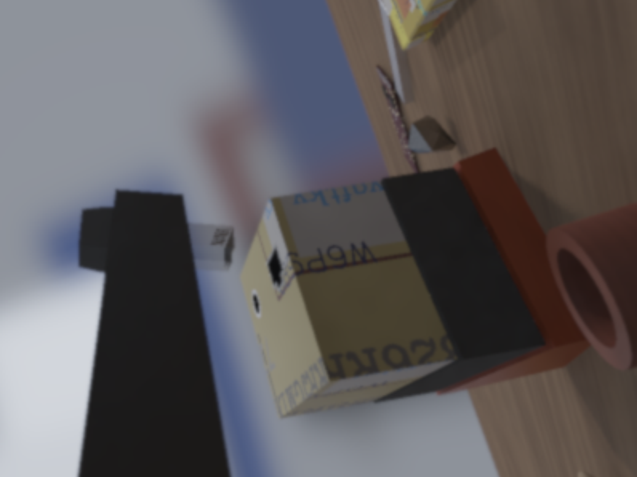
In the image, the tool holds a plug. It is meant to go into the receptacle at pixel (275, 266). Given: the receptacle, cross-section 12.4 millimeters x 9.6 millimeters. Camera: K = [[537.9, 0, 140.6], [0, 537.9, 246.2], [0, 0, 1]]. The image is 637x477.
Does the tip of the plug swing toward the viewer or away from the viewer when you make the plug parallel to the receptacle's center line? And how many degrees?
1 degree toward

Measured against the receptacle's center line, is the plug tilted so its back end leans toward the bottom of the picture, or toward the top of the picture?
up

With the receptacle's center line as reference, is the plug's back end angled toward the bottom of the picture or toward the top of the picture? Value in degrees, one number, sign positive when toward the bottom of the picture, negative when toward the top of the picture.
-13

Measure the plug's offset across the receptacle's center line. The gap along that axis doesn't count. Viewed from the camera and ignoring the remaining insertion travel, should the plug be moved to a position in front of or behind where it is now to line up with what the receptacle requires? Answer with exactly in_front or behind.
behind

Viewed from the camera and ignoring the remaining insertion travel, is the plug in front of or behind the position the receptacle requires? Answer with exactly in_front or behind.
in_front

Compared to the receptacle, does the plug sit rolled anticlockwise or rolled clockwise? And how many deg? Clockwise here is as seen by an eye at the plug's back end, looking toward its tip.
5 degrees anticlockwise
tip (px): (229, 248)
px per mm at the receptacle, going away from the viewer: 1.0
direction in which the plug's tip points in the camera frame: [1.00, 0.07, 0.07]
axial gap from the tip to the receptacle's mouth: 15.9 mm
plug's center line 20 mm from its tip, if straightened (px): (153, 260)
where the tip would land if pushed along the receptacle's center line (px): (287, 239)
